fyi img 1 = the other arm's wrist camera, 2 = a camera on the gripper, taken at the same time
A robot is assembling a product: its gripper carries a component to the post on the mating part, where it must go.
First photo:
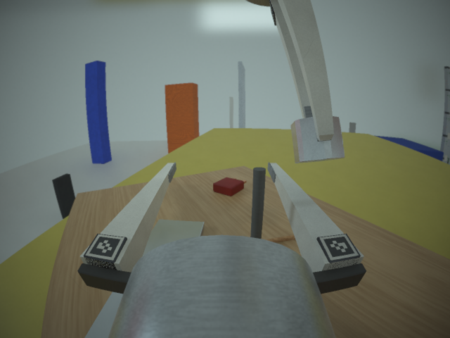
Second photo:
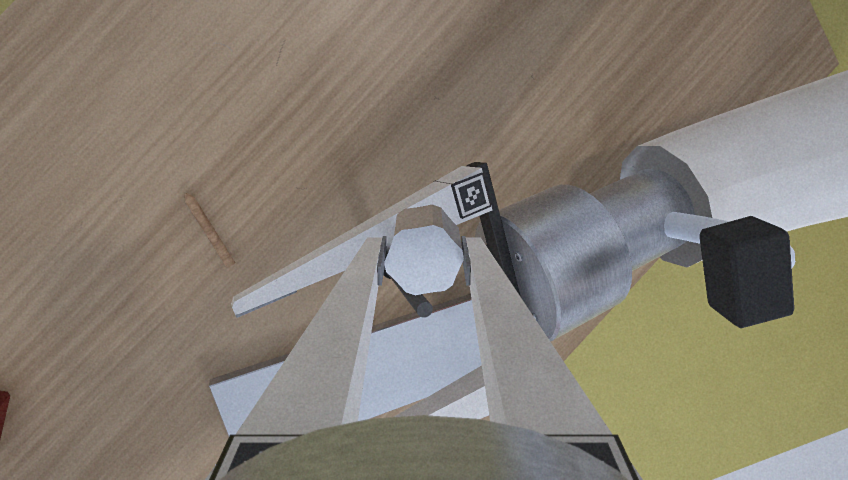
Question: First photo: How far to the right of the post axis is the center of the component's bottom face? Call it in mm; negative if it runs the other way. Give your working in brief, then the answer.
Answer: Leading end at (319, 160), post at (259, 168)
Gap along the axis ≈ 6.1 mm
Pushed straight on, it lands at (318, 171)
Its miss has a component of 59.5 px to the right
Scale that way ≈ 1.8 px/mm
Offset = 59.5 / 1.8 = 33.1 mm
Final answer: 33.1
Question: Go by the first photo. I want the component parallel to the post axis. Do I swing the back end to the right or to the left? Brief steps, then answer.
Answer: Leading end at (319, 160)
10 mm back along its center line: (317, 142)
If it were straight, that would be at (321, 142)
The difference has a component of 3.0 px to the left
At about 1.79 px/mm, that's 3.0 / 1.79 = 1.7 mm
Its back end leans asin(1.7 / 10) = 10° that way, so its leading end points to the right
Final answer: right
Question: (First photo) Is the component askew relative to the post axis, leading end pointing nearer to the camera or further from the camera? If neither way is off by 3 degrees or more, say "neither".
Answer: nearer
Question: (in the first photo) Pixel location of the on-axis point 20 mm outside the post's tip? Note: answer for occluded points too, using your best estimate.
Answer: (260, 132)
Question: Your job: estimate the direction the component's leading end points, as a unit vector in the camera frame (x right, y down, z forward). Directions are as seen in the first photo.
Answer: [0.08, 1.00, -0.05]
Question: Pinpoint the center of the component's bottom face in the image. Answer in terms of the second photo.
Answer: (423, 237)
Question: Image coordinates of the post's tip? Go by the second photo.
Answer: (424, 309)
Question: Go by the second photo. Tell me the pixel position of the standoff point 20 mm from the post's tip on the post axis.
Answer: (440, 328)
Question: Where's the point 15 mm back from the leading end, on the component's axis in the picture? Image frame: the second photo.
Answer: (423, 253)
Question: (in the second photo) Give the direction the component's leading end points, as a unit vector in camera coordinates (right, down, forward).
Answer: [0.00, -0.40, 0.92]
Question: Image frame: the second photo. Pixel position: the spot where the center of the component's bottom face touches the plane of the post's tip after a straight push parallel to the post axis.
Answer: (419, 233)
